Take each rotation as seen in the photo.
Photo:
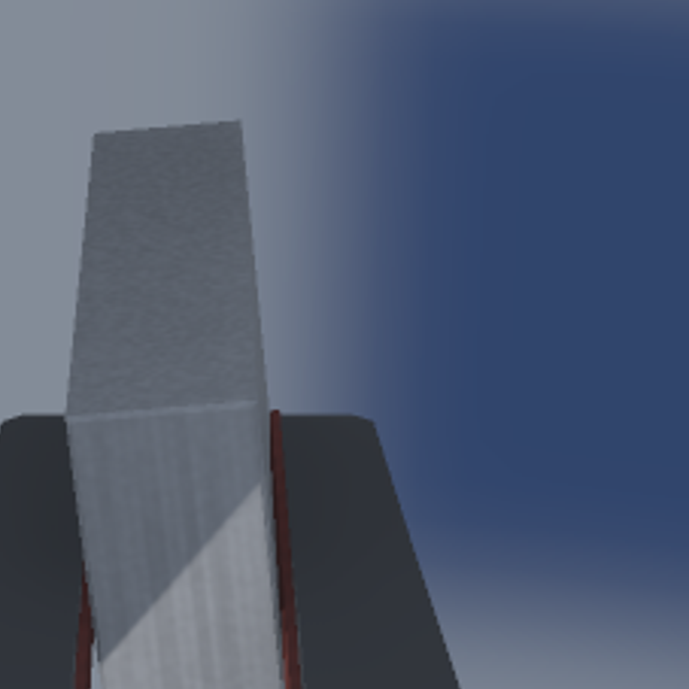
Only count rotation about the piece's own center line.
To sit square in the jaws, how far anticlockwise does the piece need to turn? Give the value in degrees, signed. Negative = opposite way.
-6
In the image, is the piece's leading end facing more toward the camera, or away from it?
Away
